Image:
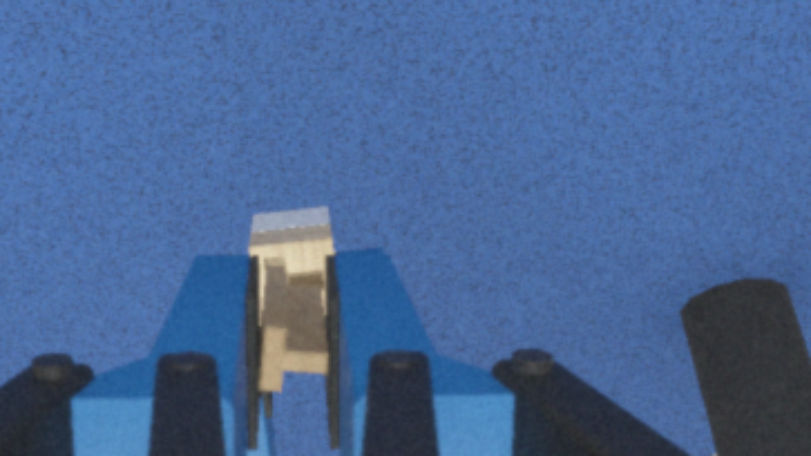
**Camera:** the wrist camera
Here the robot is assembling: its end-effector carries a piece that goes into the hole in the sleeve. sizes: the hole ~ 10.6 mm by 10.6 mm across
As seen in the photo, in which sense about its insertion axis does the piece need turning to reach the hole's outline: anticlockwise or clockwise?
anticlockwise
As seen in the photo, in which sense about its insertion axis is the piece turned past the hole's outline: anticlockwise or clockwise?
clockwise
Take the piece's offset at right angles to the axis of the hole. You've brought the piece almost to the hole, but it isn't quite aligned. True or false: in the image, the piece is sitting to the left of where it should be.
True
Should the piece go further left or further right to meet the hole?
right
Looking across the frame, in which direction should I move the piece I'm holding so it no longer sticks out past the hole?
To the right.
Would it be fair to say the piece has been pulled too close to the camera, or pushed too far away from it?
pulled
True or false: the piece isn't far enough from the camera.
True
